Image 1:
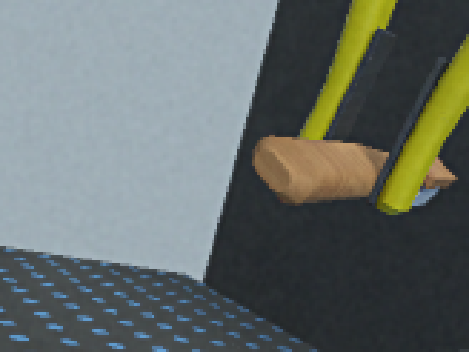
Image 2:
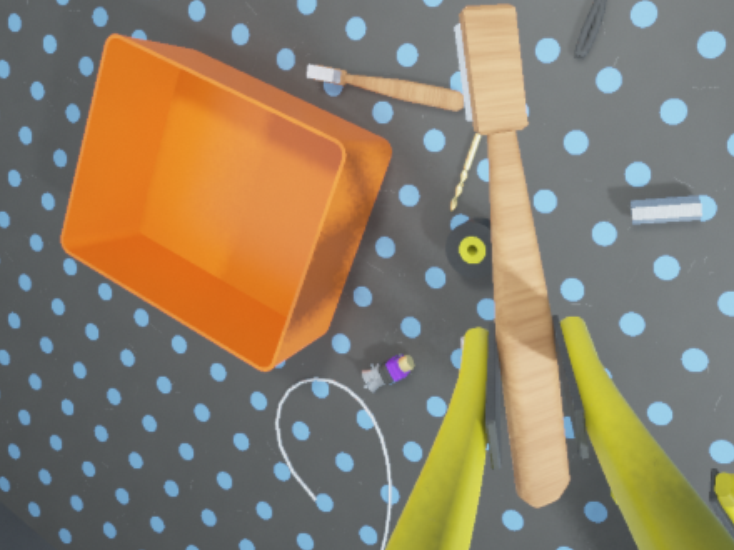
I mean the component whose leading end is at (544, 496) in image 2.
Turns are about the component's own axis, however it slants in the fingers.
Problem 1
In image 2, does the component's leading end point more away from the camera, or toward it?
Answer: Away
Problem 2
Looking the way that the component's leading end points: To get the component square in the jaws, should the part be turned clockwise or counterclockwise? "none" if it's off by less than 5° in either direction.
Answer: Clockwise
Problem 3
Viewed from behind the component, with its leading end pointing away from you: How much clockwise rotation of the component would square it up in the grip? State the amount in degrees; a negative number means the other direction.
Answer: 18
